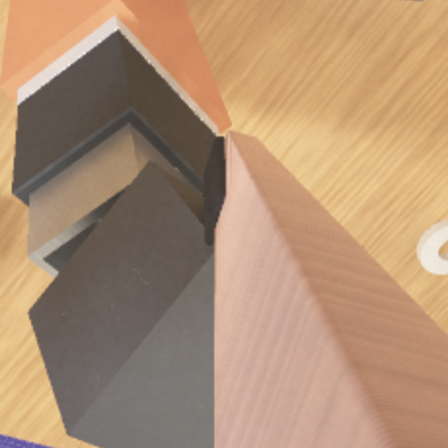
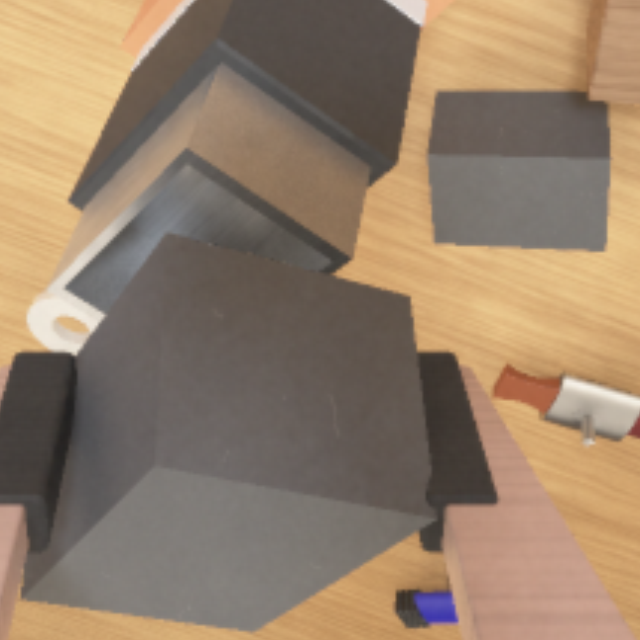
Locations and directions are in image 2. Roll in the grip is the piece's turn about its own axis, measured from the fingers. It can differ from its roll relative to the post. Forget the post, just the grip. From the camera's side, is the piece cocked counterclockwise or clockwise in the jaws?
clockwise

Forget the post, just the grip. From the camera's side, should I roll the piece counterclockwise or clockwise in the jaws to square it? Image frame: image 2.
counterclockwise

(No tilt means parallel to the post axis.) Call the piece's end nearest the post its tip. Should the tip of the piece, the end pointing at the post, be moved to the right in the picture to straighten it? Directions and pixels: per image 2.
Yes

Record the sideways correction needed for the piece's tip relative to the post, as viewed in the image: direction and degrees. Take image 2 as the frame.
Right, 14.6°

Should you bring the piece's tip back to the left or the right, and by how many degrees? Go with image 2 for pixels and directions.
The right, 14.6°

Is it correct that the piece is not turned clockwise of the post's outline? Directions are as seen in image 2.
Yes

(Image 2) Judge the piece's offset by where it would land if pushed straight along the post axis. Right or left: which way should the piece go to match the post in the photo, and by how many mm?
Left, 6.0 mm

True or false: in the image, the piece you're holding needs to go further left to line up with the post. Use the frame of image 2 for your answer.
True

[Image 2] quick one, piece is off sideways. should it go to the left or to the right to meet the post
to the left

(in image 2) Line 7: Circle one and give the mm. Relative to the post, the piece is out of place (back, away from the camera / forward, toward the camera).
Back, away from the camera, 2.1 mm

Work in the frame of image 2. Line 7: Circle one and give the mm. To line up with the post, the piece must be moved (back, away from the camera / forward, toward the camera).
Forward, toward the camera, 2.1 mm

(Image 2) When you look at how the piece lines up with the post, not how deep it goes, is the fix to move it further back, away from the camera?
No

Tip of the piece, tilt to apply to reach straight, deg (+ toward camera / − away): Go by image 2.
-6.8°
